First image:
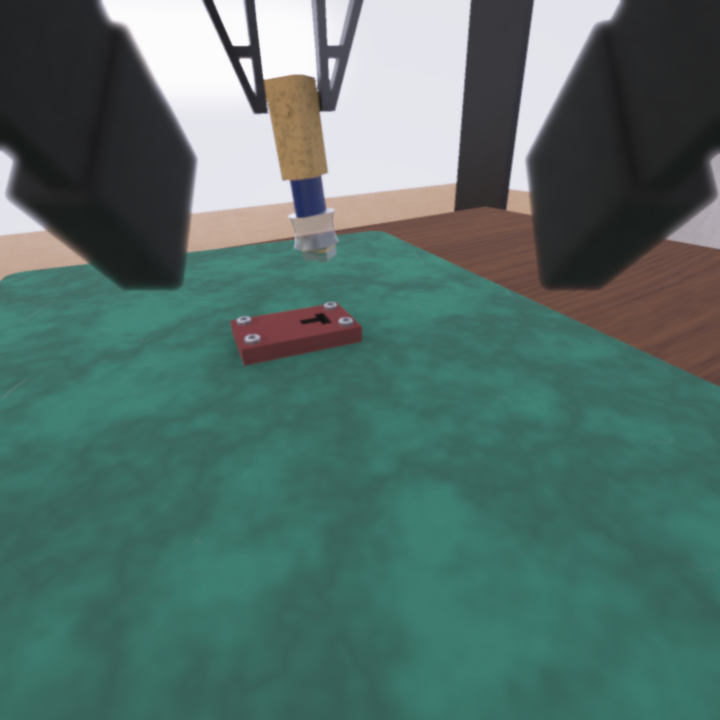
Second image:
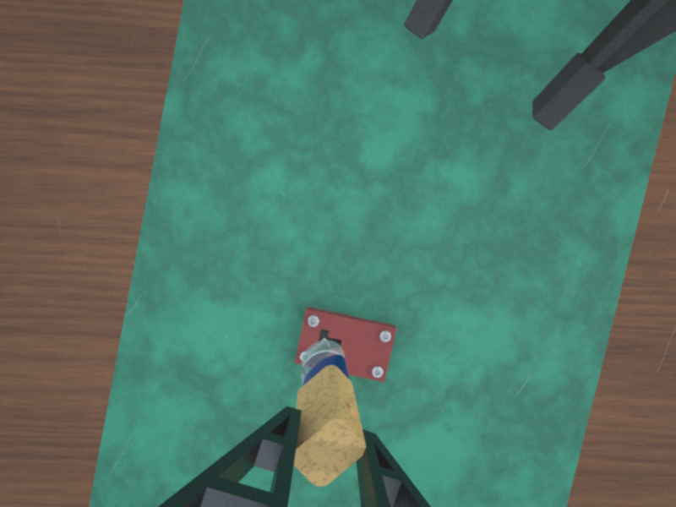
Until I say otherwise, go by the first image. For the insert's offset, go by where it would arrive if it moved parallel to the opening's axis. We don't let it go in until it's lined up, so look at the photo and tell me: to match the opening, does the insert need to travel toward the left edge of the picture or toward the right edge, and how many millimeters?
Toward the left edge, 3.9 mm
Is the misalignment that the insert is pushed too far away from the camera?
No
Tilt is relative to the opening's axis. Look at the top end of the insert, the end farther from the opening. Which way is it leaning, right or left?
Left
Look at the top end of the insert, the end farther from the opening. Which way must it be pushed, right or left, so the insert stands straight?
Right
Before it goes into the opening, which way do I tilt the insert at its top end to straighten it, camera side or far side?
Camera side
